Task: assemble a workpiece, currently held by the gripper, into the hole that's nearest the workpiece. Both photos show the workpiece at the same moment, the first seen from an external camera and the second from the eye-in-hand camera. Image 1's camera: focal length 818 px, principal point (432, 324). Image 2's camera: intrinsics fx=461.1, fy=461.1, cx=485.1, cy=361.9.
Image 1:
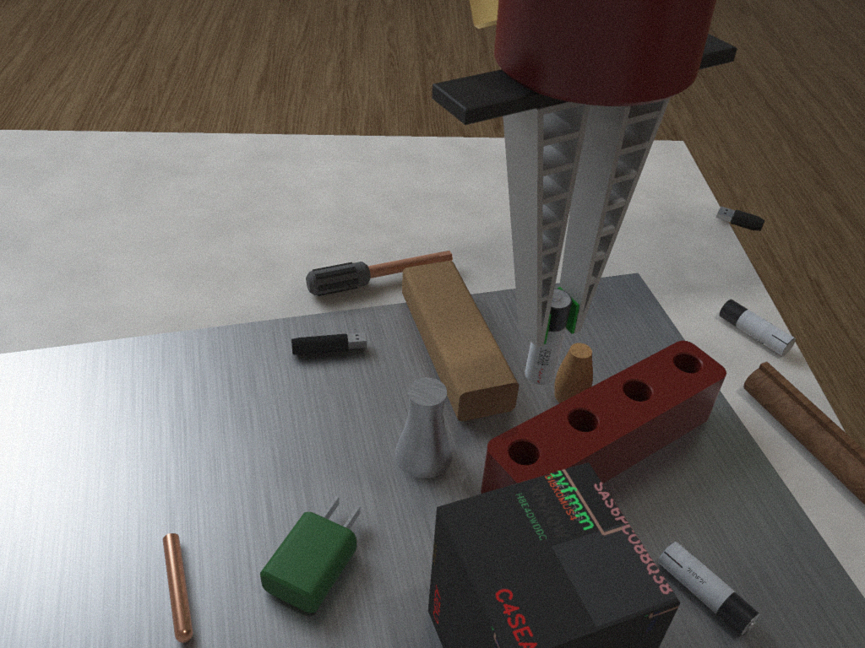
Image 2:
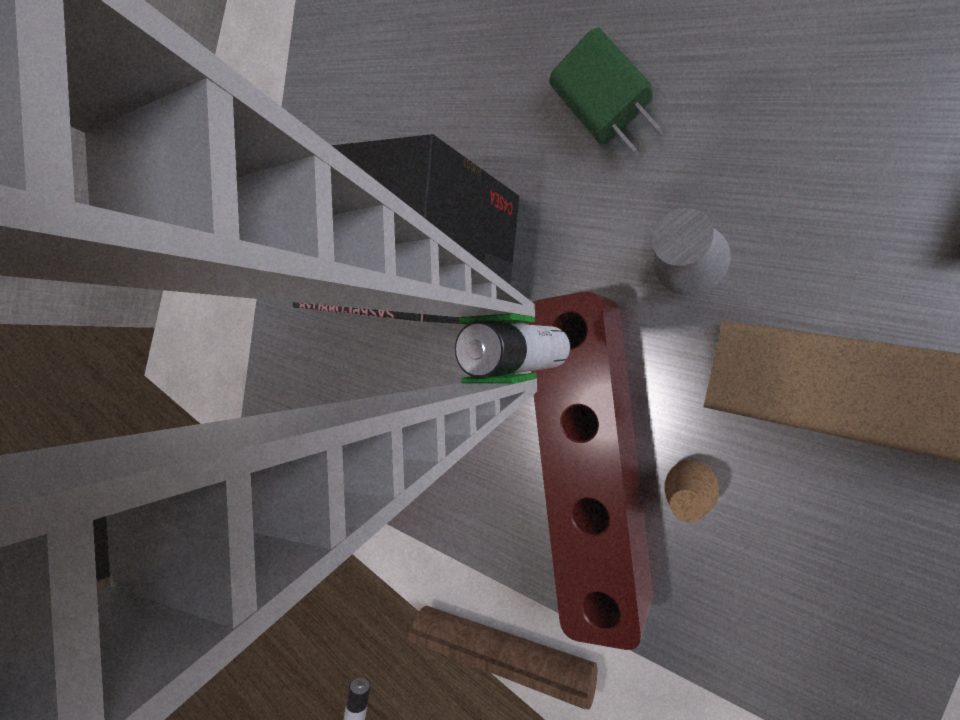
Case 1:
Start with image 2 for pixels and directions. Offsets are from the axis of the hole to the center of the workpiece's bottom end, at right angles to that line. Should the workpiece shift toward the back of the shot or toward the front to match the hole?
Toward the back
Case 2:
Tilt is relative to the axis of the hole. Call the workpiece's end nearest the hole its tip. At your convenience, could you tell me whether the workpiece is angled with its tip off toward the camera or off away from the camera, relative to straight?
Toward
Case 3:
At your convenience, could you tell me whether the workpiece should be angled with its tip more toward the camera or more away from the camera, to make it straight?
Away
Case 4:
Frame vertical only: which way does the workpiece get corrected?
Toward the top
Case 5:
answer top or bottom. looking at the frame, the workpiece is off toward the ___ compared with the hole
bottom
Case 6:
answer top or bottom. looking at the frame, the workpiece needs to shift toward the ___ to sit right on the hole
top
